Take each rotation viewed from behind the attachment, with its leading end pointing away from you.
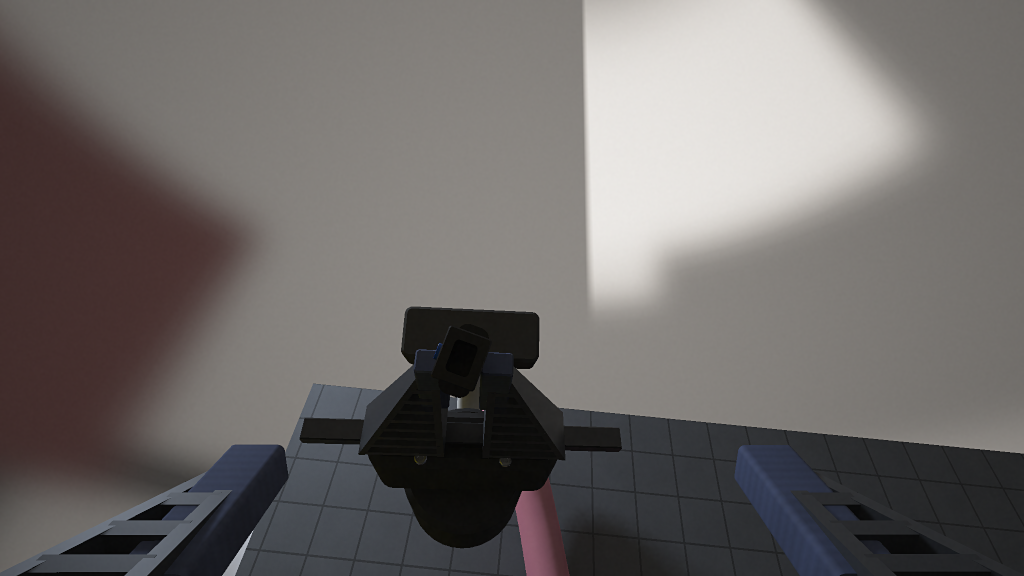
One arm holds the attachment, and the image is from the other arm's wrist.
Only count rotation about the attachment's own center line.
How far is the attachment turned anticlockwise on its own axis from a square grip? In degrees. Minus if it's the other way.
18

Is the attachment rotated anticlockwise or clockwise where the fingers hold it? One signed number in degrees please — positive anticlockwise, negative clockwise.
18
